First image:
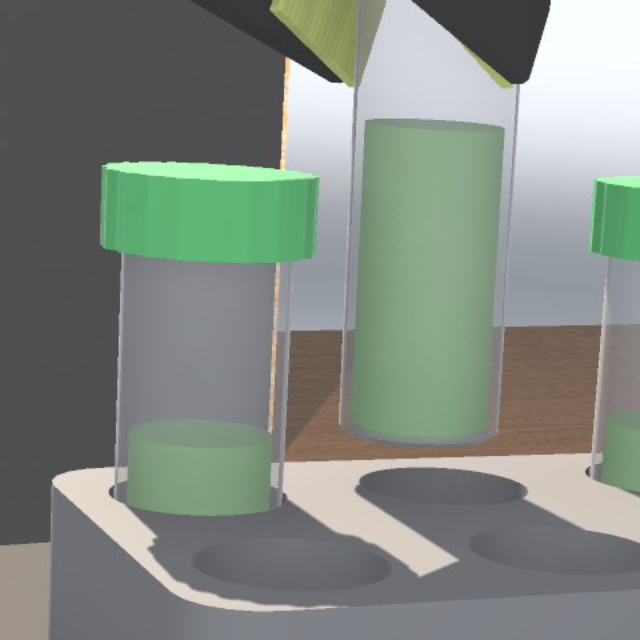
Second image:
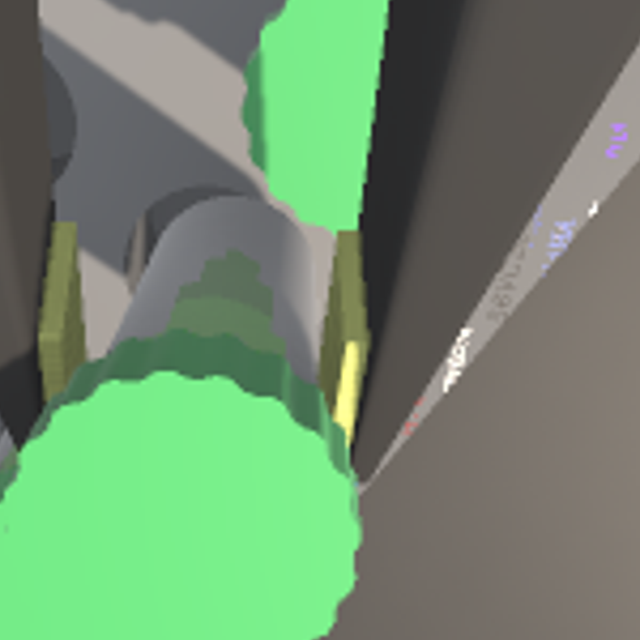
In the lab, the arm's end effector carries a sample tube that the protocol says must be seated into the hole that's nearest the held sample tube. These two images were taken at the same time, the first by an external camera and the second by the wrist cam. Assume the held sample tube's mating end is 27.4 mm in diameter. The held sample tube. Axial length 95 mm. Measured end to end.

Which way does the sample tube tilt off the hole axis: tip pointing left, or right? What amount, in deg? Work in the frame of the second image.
Right, 1°

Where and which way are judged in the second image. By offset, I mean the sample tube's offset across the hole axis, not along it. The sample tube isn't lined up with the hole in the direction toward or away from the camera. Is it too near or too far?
Too near

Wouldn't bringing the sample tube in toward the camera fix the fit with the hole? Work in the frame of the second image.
No

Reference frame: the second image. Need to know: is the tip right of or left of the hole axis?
Right

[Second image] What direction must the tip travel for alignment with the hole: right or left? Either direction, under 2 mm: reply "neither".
Left

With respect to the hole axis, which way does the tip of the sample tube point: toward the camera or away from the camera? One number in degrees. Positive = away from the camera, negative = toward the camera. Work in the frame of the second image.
1

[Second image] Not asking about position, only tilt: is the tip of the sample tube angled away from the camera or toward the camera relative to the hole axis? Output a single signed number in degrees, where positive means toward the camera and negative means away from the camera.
-1

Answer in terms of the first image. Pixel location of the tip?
(418, 431)

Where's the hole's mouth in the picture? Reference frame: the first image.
(443, 485)

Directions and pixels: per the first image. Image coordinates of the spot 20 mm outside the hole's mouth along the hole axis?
(451, 371)

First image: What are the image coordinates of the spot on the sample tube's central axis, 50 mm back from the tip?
(434, 138)

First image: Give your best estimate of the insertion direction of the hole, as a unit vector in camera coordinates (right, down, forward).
[-0.06, 0.97, 0.21]

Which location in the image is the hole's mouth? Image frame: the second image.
(207, 268)

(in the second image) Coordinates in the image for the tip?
(233, 275)

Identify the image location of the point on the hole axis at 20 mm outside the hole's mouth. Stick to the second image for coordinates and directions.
(199, 304)

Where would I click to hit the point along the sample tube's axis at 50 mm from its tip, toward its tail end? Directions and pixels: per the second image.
(212, 379)

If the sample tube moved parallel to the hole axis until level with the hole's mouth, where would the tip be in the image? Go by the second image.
(236, 260)

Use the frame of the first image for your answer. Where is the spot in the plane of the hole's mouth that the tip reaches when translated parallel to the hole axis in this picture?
(414, 482)

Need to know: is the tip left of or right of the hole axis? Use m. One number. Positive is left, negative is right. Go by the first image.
0.0050

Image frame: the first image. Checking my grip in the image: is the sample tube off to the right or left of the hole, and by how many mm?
Left, 5.0 mm
